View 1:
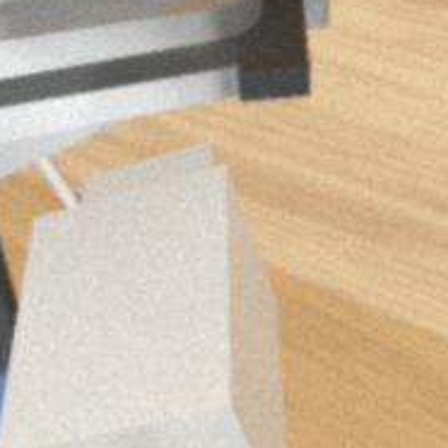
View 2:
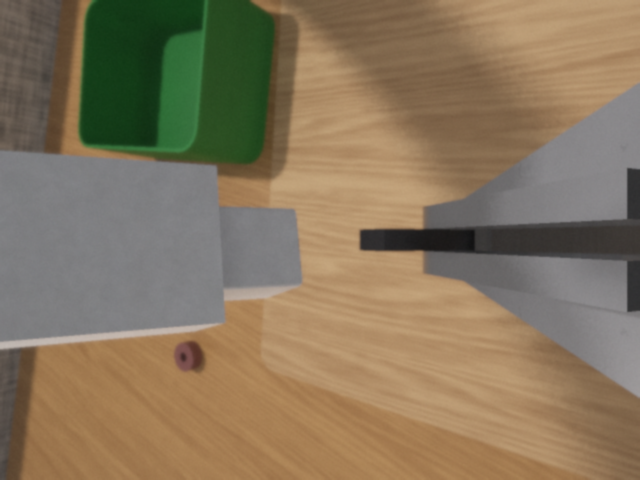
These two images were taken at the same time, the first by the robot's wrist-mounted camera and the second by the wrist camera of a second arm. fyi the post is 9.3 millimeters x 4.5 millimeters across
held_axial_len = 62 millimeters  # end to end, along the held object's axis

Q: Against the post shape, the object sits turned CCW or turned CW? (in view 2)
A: CCW

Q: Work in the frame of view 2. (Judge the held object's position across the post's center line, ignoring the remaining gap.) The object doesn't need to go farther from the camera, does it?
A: Yes, it does.

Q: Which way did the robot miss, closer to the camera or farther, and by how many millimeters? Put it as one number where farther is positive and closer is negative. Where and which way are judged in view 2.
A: -13.5 mm

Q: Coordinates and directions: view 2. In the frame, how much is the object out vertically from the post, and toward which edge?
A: 2.8 mm, toward the bottom edge

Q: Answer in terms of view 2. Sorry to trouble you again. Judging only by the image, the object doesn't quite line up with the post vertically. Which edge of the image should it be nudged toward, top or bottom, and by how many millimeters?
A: Top, 2.8 mm
